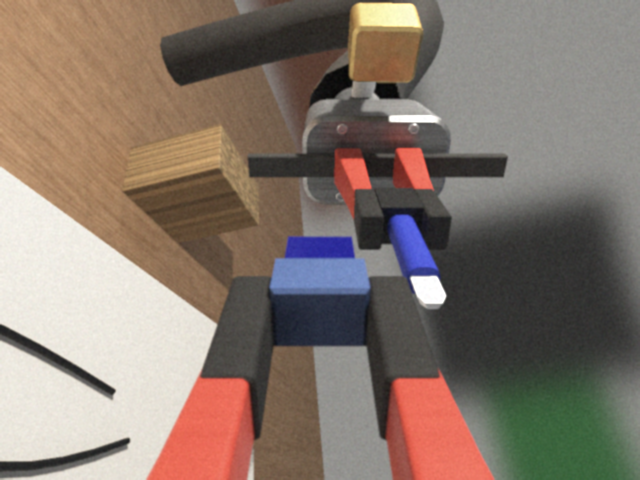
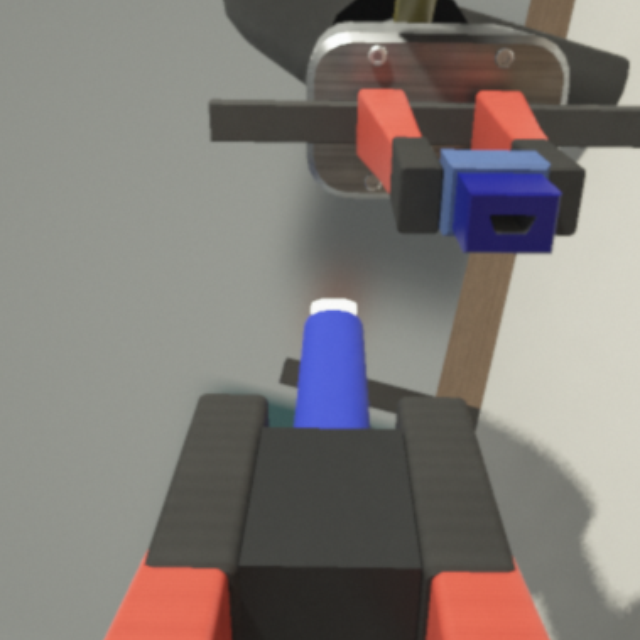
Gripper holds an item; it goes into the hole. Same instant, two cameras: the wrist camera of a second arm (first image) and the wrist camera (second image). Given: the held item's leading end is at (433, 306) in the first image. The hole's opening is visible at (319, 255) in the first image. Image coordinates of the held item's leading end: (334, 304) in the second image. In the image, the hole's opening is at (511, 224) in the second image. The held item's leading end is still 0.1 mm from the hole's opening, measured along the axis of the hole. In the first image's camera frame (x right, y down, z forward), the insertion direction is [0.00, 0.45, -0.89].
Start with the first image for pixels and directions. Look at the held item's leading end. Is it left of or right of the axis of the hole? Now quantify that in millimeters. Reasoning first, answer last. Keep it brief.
Tip at (433, 306), hole at (319, 255)
Gap along the axis ≈ 0.1 mm
Pushed straight in, it lands at (433, 306)
Its miss has a component of 99.0 px right
Scale that way ≈ 4.25 px/mm
Offset = 99.0 / 4.25 = 23.3 mm
Answer: right, 23.3 mm
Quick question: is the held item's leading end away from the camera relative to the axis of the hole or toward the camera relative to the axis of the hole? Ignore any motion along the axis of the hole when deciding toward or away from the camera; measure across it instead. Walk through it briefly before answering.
The first image: tip at (433, 306), hole at (319, 255)
The second image: tip at (334, 304), hole at (511, 224)
Let g be the gap along the axis, d the offset away from the first image's camera, and s the offset to the right in the first image
s ≈ 23.3 mm
In the first image it looks -12.4 mm out along the axis: 0.48 g - 0.85 d + 0.22 s = -12.4
In the second image it looks -5.9 mm out along the axis: 0.38 g + 0.55 d - 0.74 s = -5.9
Solving: g = 0.0 mm, d = 20.6 mm
Answer: away
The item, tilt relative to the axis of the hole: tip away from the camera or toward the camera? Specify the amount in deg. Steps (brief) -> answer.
Tip at (433, 306)
50 mm back along its center line: (399, 221)
If it were straight, that would be at (399, 221)
The difference has a component of 0.0 px toward the camera
At about 2.56 px/mm, that's 0.0 / 2.56 = 0.0 mm
Its rear end leans asin(0.0 / 50) = 0° that way
Answer: 0°
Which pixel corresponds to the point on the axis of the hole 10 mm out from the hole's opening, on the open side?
(319, 236)
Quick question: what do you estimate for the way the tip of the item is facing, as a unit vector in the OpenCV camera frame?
[0.00, 0.45, -0.89]
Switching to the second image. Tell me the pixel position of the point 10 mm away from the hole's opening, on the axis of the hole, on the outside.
(527, 245)
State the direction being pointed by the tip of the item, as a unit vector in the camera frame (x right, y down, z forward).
[0.01, -0.43, 0.90]
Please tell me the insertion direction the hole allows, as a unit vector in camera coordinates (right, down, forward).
[0.01, -0.43, 0.90]
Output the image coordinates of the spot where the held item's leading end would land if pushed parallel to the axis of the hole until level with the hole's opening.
(334, 304)
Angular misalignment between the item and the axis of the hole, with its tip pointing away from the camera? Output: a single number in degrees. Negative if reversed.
0
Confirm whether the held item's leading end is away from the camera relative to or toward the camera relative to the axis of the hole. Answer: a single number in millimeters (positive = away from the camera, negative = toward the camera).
4.6
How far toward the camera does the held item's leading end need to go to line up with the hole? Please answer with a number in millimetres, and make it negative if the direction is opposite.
4.6
